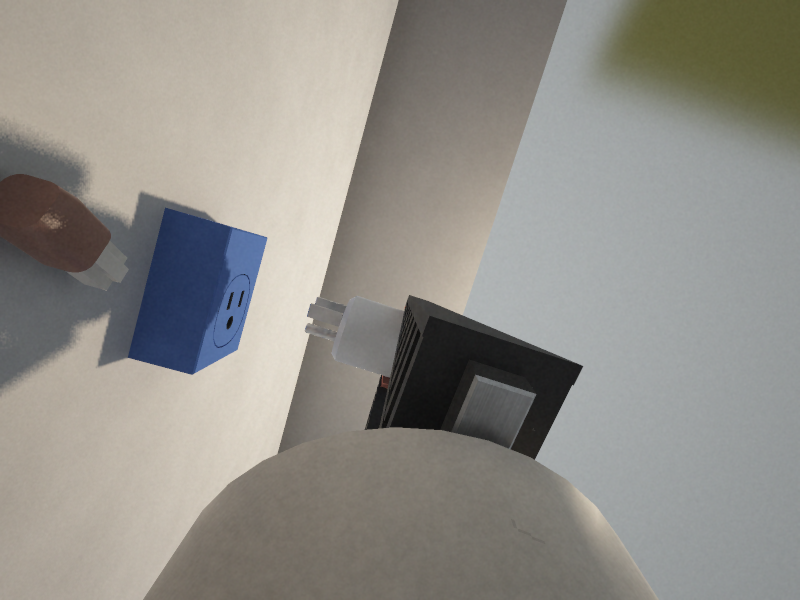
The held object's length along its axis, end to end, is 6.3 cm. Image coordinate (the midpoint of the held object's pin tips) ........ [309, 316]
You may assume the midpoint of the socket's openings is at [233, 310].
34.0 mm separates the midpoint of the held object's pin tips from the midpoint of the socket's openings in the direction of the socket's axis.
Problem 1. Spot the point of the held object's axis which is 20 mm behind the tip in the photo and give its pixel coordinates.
[350, 329]
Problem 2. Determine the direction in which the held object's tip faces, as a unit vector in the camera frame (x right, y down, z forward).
[-0.95, -0.31, -0.07]
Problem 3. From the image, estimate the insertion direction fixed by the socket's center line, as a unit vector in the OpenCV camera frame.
[-0.96, -0.28, -0.07]
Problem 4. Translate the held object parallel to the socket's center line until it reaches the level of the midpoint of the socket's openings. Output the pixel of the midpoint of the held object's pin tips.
[237, 295]
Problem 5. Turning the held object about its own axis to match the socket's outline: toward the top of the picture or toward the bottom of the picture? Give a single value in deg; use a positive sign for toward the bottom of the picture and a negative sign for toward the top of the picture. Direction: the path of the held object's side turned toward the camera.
-10
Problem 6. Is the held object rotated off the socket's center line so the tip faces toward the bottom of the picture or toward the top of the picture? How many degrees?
2° up
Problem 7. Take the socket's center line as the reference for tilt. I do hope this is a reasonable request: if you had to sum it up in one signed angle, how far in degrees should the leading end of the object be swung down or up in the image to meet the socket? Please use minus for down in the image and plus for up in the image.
-2°
